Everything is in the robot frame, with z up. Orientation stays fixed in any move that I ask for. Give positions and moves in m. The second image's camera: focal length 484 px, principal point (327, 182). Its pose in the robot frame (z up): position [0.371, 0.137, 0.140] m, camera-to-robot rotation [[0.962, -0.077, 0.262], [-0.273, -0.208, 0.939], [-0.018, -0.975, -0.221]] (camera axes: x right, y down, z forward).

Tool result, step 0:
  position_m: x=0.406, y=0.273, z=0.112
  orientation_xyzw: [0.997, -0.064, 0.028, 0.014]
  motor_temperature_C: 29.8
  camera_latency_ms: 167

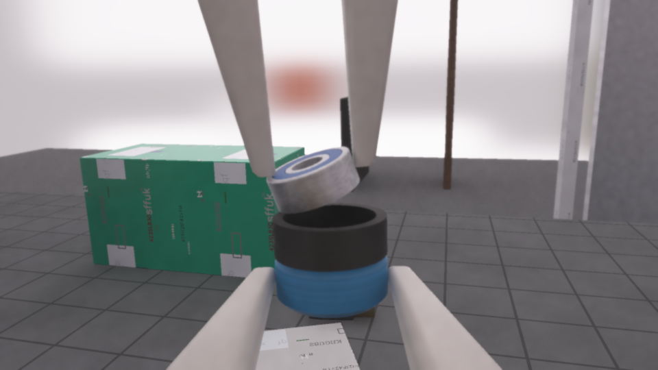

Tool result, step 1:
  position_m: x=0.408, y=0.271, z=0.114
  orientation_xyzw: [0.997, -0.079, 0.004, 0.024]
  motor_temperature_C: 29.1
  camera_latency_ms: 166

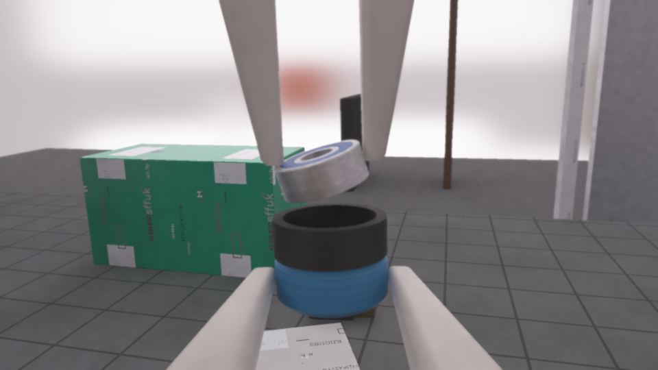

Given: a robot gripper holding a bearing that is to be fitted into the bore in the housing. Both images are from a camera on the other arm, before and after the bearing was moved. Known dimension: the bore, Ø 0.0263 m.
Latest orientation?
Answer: [0.997, -0.079, 0.004, 0.024]

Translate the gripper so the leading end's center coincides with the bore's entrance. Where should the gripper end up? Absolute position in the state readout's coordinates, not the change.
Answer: x=0.407, y=0.264, z=0.107

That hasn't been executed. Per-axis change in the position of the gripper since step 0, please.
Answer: x=0.002, y=-0.002, z=0.002
